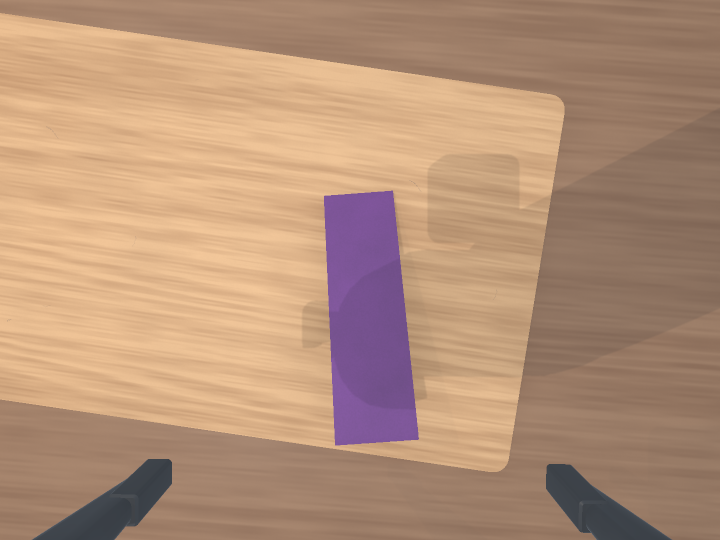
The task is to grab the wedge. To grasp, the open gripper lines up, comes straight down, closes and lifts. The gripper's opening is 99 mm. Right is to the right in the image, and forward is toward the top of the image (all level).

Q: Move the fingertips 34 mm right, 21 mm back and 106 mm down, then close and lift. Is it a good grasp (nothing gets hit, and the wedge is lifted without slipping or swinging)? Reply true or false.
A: false

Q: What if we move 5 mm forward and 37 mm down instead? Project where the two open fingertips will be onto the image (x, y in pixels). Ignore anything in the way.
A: (220, 403) and (498, 406)

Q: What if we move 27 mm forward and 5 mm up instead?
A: (162, 374) and (554, 379)

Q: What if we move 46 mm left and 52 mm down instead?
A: (118, 402) and (369, 405)

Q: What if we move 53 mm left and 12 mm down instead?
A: (12, 450) and (347, 454)

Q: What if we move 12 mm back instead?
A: (173, 517) and (544, 522)

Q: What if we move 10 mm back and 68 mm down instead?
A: (246, 413) and (474, 416)

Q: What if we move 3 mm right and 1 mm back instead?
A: (183, 475) and (556, 480)
